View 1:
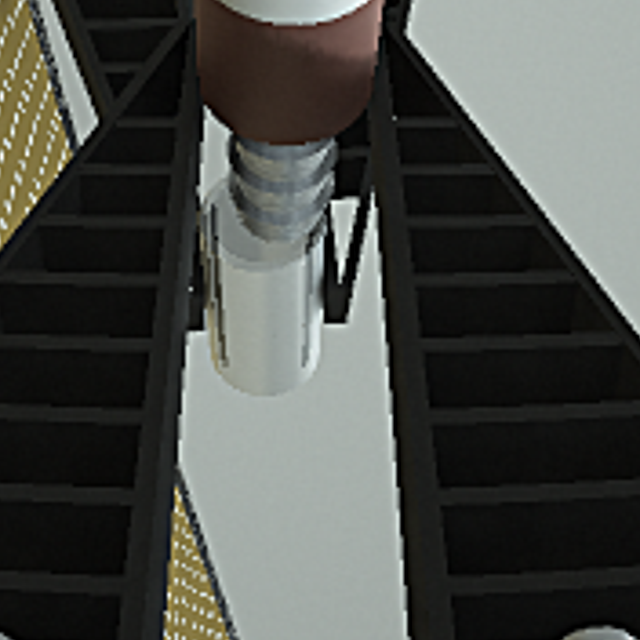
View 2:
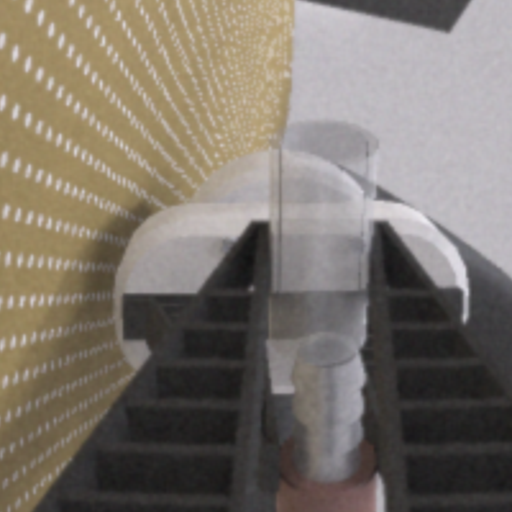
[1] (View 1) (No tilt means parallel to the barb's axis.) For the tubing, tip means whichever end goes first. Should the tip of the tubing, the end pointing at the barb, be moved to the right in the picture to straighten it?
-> Yes
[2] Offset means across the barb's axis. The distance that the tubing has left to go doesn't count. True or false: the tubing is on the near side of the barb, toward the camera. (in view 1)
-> False
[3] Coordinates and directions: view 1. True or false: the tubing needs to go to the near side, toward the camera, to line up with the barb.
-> True
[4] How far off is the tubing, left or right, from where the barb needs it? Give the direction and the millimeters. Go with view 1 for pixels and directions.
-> 2.2 mm left
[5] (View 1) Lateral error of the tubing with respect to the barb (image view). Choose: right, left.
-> Left
